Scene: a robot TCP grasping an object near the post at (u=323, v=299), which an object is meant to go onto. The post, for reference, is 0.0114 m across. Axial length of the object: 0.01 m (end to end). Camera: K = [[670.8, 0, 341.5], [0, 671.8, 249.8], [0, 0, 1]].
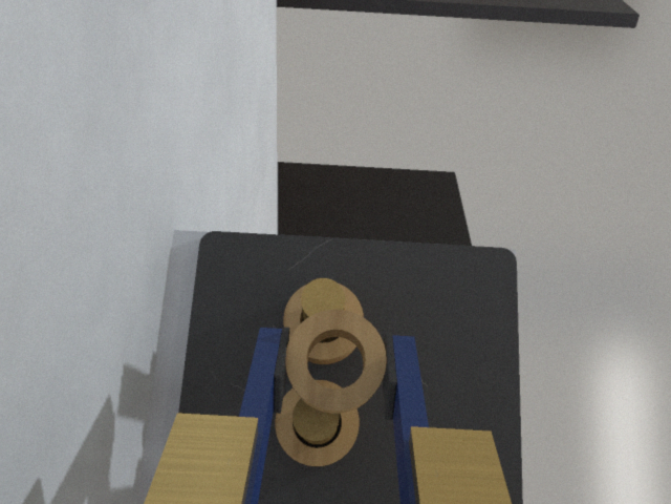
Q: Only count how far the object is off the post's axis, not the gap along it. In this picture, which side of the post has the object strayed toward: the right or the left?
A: It has strayed toward the right.

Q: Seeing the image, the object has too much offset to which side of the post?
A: The right

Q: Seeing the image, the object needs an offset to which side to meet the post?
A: The left

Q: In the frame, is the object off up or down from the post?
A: down

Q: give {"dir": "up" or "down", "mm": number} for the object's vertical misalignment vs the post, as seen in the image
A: {"dir": "down", "mm": 16.8}

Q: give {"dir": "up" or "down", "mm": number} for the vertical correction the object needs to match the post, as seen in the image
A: {"dir": "up", "mm": 16.8}
